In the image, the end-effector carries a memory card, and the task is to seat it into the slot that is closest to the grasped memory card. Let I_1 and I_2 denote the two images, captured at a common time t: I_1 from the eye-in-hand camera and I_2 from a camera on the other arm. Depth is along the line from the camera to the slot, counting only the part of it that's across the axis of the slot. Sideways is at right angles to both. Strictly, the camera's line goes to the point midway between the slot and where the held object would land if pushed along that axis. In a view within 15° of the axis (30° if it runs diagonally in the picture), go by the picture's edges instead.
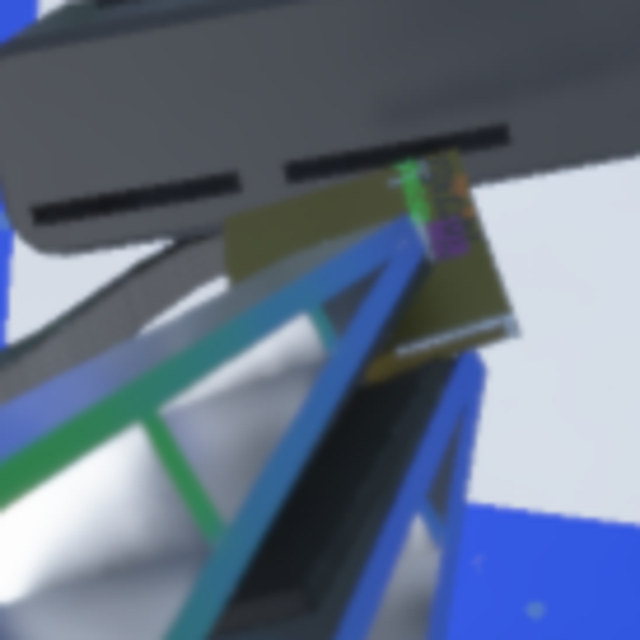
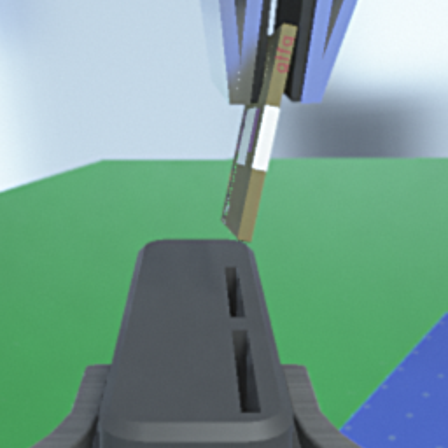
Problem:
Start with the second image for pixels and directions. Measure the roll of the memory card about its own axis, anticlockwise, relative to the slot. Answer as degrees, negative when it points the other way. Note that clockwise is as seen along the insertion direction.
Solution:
3
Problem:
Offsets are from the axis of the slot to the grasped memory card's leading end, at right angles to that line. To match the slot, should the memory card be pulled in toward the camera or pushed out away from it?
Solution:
Pushed out
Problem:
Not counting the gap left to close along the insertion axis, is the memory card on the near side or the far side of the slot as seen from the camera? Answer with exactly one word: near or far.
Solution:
near
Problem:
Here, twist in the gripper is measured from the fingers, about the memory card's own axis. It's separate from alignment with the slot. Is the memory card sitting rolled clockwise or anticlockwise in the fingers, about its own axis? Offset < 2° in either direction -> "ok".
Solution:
Clockwise
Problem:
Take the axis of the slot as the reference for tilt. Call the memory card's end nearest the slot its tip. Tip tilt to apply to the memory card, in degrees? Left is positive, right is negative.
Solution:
-11°
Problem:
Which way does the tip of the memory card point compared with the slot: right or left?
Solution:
Left
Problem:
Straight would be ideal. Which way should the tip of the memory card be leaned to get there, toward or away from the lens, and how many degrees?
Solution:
Away from the lens, 10°
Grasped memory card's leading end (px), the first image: (342, 191)
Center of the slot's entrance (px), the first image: (395, 154)
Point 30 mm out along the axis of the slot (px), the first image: (362, 249)
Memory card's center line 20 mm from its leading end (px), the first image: (362, 295)
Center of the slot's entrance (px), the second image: (234, 289)
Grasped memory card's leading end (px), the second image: (234, 231)
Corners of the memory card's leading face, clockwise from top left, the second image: (220, 221), (231, 223), (250, 243), (237, 240)
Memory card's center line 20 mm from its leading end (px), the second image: (259, 110)
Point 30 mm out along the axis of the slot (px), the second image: (236, 117)
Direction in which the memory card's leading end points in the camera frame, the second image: [-0.20, 0.97, 0.11]
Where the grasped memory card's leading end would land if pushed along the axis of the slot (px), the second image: (233, 298)
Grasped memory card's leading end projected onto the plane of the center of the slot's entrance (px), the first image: (357, 157)
